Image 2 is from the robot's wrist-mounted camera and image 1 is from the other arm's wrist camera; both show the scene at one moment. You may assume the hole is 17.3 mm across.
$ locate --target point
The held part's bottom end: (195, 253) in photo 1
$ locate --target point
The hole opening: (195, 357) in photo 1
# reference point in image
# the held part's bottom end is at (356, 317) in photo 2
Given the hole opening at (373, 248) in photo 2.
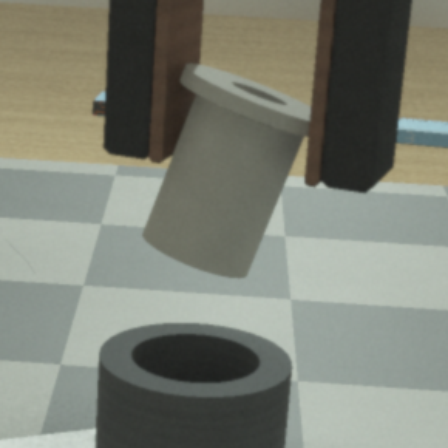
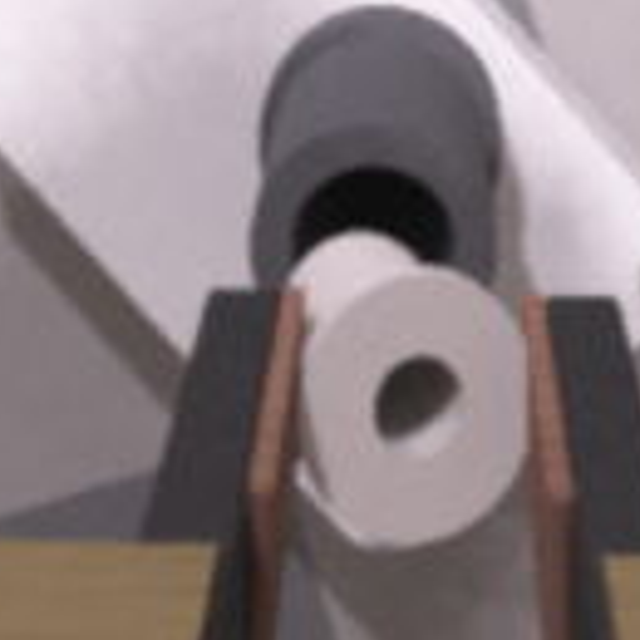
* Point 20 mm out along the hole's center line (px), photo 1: (205, 214)
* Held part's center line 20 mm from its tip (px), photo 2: (411, 395)
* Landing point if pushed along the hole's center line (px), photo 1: (188, 355)
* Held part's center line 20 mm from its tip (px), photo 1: (252, 110)
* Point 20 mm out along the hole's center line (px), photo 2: (365, 351)

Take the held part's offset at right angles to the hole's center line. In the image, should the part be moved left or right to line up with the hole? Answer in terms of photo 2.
Right

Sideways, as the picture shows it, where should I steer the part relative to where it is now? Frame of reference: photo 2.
Further right

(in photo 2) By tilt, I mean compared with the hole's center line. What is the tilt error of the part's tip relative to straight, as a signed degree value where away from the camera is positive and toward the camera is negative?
+11°

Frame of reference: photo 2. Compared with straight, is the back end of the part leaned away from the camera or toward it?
Toward the camera
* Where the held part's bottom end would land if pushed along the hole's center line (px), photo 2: (362, 246)
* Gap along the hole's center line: 14.4 mm

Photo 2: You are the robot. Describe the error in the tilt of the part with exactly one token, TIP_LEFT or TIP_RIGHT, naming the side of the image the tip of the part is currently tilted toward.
TIP_LEFT

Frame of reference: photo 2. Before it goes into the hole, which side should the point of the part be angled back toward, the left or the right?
It should be angled back toward the right.
